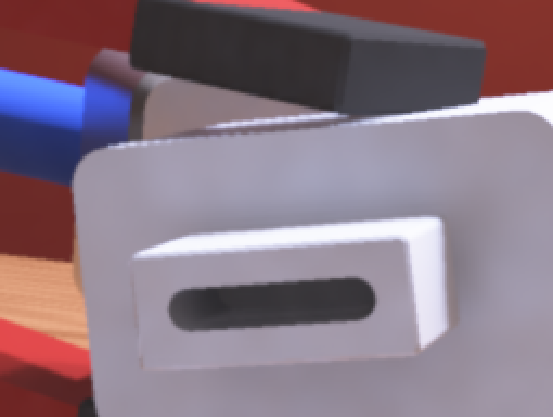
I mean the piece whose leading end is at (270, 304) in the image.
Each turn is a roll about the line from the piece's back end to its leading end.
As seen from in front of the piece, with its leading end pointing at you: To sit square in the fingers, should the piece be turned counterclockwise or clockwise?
clockwise
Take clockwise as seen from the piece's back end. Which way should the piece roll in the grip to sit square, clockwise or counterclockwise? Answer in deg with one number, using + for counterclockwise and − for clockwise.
15
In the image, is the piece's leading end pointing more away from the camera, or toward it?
toward
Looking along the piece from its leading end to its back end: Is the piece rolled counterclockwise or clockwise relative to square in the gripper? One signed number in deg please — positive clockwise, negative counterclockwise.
-15
